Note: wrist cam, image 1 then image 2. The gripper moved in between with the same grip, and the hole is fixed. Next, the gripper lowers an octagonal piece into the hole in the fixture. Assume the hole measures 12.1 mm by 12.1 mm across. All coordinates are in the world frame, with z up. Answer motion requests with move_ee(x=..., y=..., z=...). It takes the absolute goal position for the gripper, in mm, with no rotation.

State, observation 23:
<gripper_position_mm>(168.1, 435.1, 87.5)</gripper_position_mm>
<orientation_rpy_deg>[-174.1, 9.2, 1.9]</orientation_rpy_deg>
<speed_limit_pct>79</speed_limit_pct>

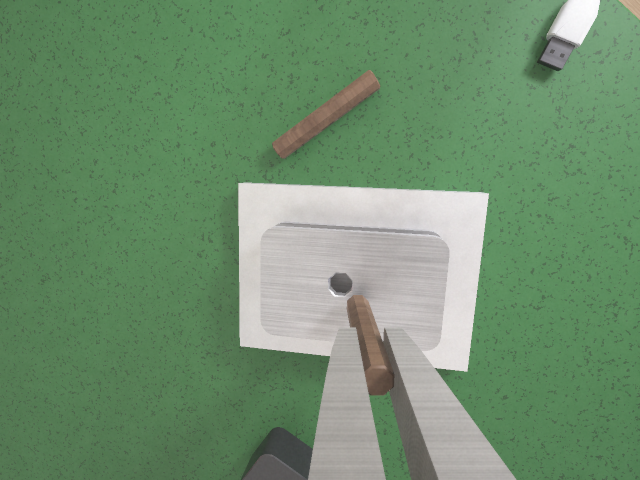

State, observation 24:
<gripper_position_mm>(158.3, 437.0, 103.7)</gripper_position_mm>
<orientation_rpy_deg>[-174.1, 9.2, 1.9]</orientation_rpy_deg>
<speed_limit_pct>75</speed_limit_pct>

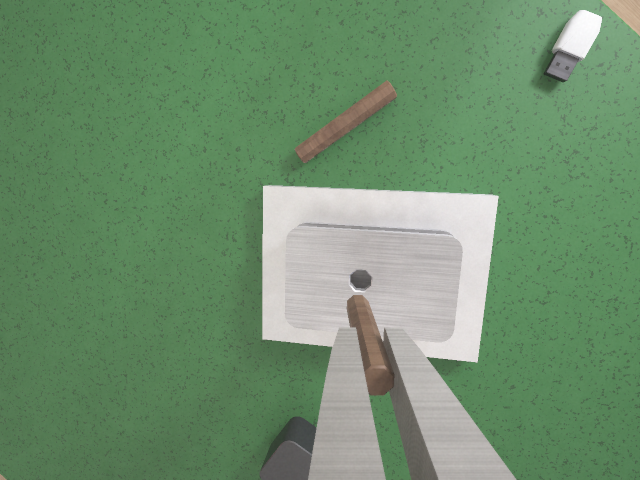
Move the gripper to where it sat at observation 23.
move_ee(x=168.1, y=435.1, z=87.5)

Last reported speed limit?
75%

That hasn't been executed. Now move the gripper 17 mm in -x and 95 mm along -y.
move_ee(x=141.3, y=342.0, z=103.7)
